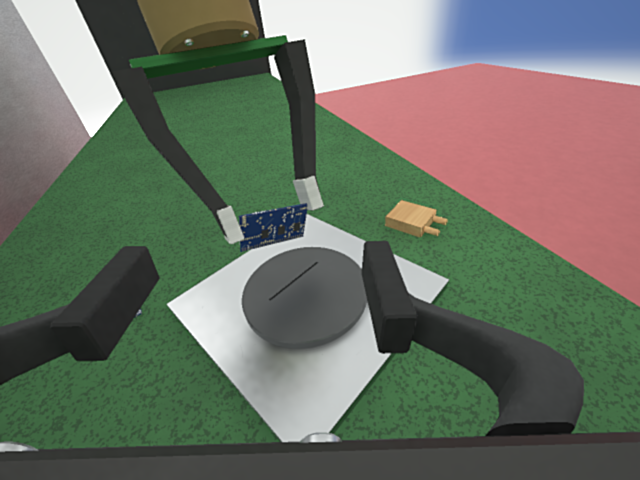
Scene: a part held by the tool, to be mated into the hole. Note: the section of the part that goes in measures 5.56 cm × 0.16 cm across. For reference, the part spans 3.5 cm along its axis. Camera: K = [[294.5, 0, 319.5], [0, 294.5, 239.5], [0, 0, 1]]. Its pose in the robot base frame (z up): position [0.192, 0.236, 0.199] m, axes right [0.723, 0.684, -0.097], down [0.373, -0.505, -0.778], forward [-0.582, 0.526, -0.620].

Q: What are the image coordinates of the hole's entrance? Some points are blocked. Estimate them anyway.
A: x=294, y=279
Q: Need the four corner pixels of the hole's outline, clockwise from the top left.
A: x=268, y=299, x=316, y=261, x=318, y=262, x=270, y=300
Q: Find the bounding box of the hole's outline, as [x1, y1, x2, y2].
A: [268, 261, 318, 300]
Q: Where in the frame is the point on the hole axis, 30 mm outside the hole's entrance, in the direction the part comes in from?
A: x=289, y=253
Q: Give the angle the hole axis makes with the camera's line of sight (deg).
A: 45°
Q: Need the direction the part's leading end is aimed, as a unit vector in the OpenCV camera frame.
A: [-0.15, 0.74, 0.65]
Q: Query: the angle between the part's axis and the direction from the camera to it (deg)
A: 47°
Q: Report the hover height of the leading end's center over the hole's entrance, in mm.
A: 30.5 mm
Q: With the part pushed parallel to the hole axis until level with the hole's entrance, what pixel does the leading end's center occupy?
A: x=279, y=269
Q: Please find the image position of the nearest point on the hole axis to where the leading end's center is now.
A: x=289, y=253
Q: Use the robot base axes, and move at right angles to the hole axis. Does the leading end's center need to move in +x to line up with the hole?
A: Yes
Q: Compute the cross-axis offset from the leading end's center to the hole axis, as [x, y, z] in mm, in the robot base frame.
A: [20.0, 0.1, 0.0]
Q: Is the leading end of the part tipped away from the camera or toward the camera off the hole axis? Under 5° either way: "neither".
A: Away
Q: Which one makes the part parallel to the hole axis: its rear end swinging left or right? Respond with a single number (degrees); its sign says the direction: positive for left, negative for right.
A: 13
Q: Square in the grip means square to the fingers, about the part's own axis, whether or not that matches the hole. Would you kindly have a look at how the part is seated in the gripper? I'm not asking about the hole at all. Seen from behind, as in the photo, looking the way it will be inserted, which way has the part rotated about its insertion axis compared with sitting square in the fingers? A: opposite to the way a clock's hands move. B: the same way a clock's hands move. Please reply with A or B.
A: B
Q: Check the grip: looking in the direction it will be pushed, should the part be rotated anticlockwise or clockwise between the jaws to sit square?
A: It should be rotated anticlockwise between the jaws.
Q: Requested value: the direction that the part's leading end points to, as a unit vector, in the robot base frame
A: [-0.21, -0.14, -0.97]
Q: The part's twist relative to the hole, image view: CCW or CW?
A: CW
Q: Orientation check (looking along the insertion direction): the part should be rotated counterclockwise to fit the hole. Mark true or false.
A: True
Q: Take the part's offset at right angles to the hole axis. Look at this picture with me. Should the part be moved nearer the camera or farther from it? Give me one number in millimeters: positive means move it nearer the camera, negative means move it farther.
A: +16.9 mm
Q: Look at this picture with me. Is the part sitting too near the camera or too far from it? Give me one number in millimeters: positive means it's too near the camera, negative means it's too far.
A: -16.9 mm
